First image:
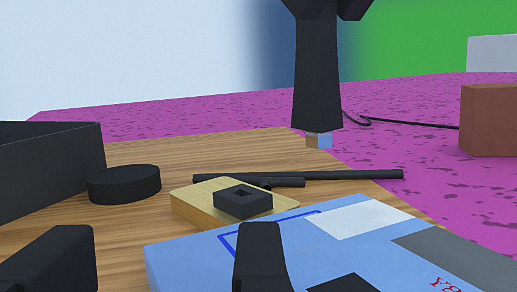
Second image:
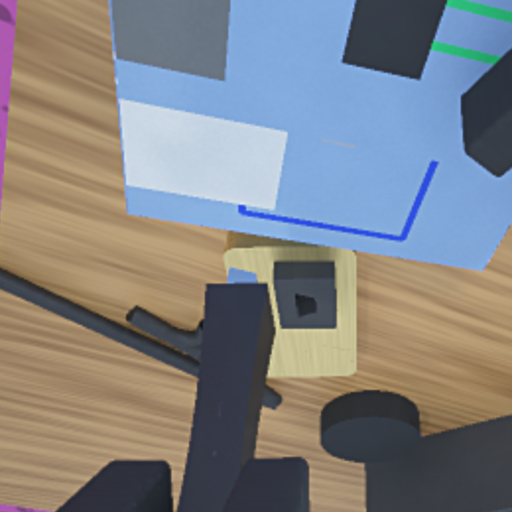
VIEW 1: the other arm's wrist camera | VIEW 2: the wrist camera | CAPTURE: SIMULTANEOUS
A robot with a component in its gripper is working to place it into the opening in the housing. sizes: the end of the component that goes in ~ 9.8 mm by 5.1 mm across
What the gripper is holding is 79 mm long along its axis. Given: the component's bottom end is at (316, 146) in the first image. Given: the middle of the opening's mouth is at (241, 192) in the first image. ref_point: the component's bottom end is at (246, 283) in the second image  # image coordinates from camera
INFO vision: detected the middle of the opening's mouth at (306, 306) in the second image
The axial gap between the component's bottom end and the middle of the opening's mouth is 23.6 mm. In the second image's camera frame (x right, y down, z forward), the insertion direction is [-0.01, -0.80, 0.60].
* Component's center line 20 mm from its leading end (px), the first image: (316, 90)
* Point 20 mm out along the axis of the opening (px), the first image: (238, 147)
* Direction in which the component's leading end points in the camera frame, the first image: [0.04, 0.97, 0.24]
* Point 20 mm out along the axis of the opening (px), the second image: (303, 366)
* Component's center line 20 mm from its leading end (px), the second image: (235, 362)
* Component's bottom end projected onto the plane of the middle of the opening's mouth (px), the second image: (255, 205)
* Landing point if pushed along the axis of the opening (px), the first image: (318, 208)

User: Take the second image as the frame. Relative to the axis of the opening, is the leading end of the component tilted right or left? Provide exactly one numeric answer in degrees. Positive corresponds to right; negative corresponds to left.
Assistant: 0.2

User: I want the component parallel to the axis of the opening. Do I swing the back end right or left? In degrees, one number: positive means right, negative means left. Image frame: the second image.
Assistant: 0.2

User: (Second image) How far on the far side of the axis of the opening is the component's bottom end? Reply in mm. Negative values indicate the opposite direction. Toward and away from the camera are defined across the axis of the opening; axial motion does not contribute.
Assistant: -34

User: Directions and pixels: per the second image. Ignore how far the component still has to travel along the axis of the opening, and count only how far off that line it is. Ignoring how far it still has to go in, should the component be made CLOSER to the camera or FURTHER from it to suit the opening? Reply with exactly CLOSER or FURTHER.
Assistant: FURTHER

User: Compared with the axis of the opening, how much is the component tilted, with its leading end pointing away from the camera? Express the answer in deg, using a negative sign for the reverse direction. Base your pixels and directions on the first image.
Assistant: 1.5
